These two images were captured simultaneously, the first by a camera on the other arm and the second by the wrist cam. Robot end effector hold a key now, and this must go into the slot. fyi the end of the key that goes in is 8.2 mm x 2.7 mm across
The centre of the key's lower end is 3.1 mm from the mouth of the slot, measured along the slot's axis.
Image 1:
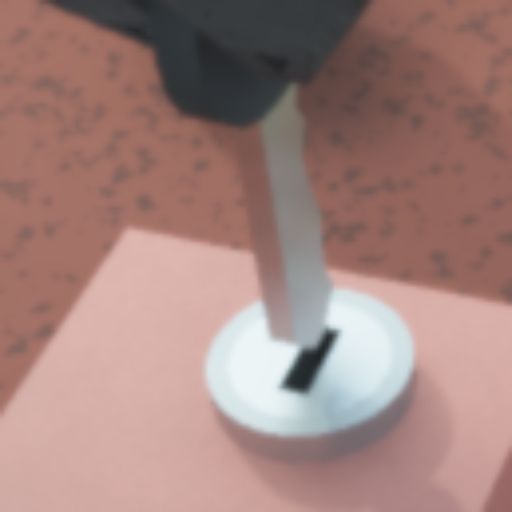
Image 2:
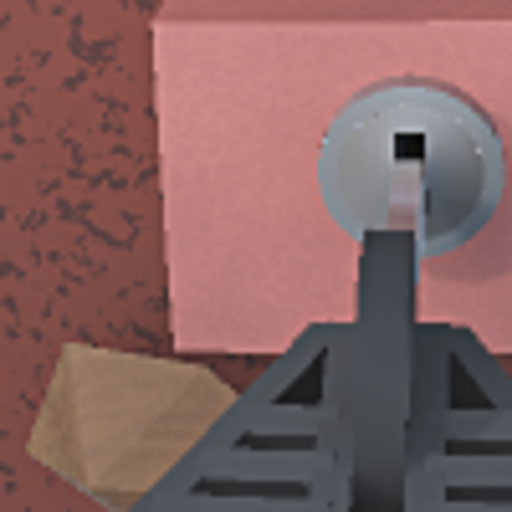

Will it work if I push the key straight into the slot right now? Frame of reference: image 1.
Yes. It's lined up and straight, so push it straight in.
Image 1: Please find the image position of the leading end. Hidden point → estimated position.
(306, 334)
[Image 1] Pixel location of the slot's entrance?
(310, 359)
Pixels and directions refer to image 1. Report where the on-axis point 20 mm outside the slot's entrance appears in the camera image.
(286, 189)
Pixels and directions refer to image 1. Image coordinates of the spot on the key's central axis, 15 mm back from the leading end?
(286, 209)
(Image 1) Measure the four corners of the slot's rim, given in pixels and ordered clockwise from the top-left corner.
(313, 323), (343, 329), (307, 396), (275, 389)
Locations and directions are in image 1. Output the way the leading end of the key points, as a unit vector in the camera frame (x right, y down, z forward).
[0.00, 0.75, 0.67]
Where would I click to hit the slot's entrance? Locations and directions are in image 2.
(410, 174)
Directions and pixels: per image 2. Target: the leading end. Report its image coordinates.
(409, 186)
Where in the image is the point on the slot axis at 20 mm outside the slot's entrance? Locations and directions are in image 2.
(401, 255)
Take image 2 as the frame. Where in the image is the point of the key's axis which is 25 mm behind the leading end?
(397, 301)
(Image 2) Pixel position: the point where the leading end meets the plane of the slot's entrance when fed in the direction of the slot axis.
(410, 175)
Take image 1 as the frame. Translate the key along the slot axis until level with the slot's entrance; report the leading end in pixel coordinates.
(309, 359)
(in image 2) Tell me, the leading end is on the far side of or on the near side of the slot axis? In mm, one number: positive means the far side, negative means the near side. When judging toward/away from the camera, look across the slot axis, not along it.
0.1
